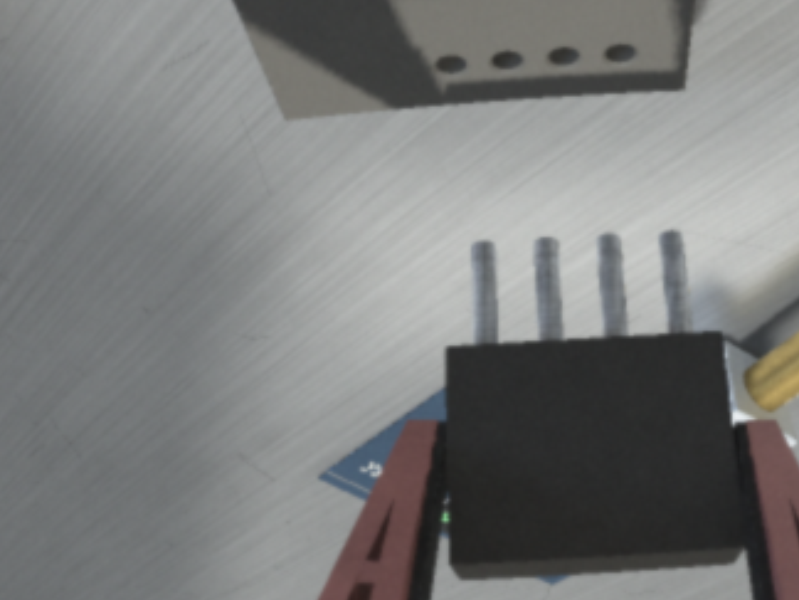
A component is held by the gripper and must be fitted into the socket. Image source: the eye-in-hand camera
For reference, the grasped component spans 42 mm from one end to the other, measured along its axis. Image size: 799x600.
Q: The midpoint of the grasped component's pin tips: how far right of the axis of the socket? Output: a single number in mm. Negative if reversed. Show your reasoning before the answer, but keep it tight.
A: Tip at (577,240), socket at (535,60)
Gap along the axis ≈ 29.0 mm
Pushed straight in, it lands at (564,62)
Its miss has a component of 29.2 px right
Scale that way ≈ 7.09 px/mm
Offset = 29.2 / 7.09 = 4.1 mm
So: +4.1

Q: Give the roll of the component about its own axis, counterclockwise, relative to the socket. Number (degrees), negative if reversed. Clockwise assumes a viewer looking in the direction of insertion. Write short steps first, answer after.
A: Across its tip, its midline runs from (472,246) to (681,235)
Matched to the socket, that would run from (473,247) to (681,235)
So it's rolled about 1° clockwise
So: -1
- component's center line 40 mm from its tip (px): (596,550)
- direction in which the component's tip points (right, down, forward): [-0.06, -0.93, 0.36]
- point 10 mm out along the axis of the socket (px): (538,118)
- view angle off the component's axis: 62 degrees
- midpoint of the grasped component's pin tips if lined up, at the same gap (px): (544,240)
